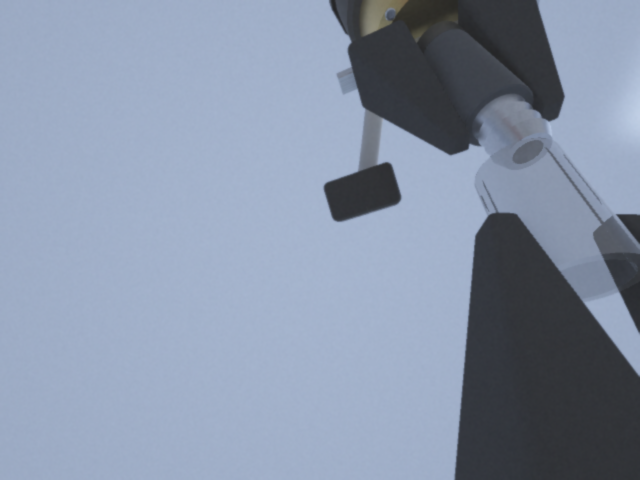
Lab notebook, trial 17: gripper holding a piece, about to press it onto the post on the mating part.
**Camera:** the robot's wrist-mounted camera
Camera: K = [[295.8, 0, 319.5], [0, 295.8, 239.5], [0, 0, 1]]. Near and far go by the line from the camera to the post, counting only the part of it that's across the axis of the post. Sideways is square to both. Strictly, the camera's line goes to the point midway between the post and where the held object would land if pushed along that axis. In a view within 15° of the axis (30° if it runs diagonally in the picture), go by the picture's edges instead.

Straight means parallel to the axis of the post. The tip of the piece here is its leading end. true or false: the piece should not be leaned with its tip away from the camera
true
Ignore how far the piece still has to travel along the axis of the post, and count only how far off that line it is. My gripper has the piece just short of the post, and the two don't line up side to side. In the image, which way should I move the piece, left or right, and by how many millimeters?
Right, 5.3 mm
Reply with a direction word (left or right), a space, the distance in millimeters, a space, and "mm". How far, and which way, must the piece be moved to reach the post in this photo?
right 5.3 mm
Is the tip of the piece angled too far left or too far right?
Too far right
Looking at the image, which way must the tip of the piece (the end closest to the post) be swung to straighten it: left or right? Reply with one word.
left
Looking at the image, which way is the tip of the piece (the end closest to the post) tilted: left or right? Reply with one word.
right
